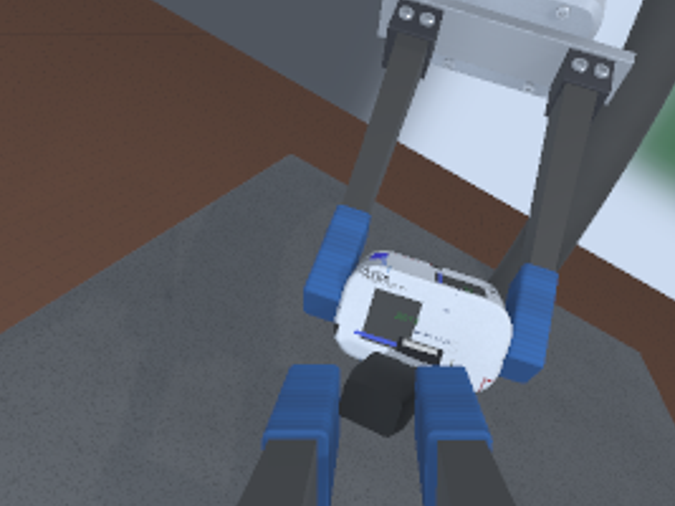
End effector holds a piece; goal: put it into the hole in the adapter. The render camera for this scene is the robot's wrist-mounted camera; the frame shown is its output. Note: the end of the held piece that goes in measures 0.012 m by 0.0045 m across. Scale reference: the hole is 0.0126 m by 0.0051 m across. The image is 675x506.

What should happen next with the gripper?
Swing the piece's back end 12.5° right and 2.1° away from the camera, pivoting on its tip. Shift the piece 2.2 mm right. Then guide it straight in.
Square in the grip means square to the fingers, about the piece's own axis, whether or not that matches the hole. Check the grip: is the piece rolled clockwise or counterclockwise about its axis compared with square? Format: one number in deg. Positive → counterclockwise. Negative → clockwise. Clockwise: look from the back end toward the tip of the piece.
-18.2
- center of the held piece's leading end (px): [408, 365]
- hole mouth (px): [419, 351]
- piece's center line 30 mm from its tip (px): [370, 406]
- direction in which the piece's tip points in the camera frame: [0.30, -0.07, 0.95]
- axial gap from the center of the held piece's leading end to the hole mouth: 12.3 mm
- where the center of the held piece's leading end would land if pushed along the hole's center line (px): [411, 350]
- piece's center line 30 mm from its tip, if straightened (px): [401, 417]
